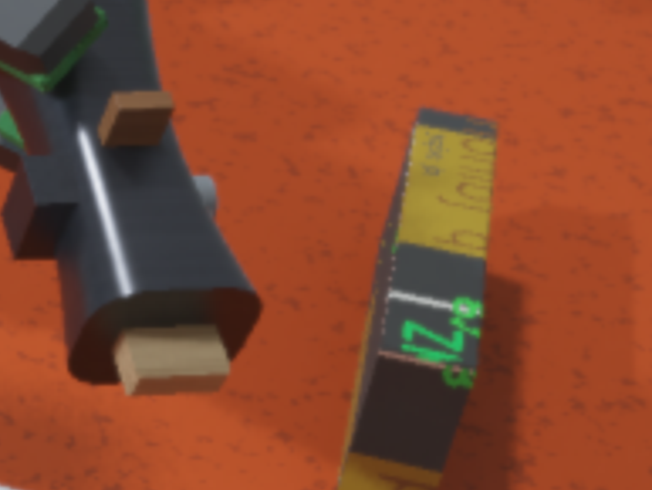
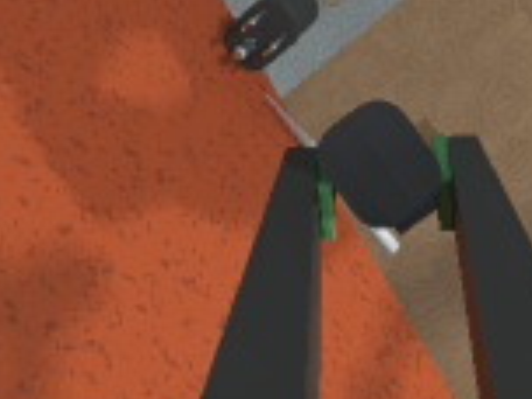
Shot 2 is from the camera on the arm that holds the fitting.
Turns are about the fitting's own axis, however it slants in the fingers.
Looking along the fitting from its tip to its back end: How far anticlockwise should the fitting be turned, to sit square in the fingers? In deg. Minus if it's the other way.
32

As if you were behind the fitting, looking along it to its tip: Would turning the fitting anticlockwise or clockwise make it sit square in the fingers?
Clockwise

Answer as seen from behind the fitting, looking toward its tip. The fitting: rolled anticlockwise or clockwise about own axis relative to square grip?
Anticlockwise

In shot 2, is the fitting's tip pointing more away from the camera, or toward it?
Away
